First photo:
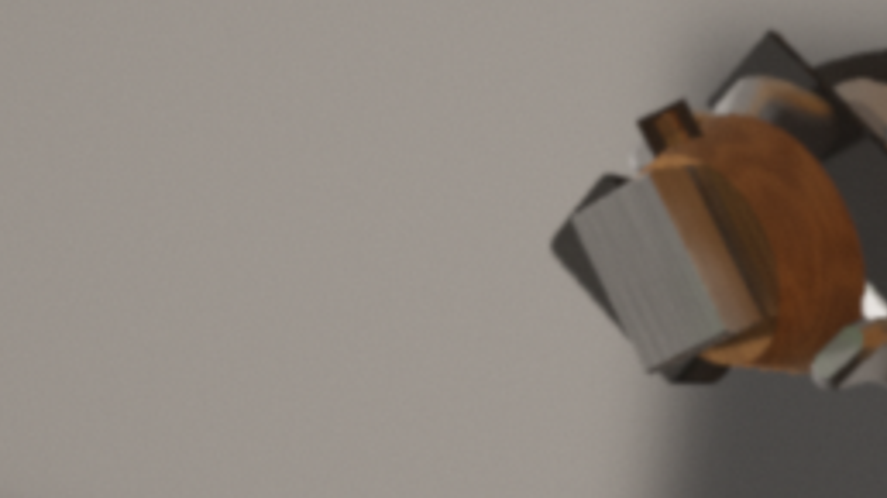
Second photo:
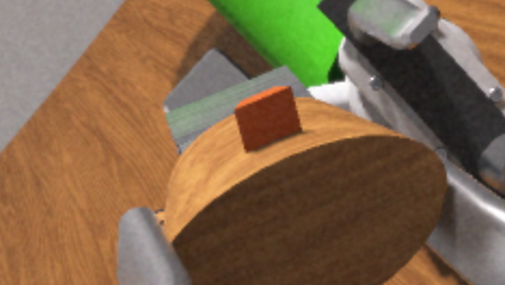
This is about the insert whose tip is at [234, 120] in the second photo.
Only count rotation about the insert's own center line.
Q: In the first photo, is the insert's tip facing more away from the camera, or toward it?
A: Toward

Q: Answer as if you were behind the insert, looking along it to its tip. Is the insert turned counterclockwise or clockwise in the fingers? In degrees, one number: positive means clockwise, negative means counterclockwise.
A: -17.7

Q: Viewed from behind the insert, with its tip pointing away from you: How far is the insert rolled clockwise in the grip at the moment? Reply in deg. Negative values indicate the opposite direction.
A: -17.7

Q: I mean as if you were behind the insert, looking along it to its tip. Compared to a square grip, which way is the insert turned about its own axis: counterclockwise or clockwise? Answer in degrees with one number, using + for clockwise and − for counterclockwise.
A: -17.7

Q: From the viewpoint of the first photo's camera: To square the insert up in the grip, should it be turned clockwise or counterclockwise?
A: Counterclockwise
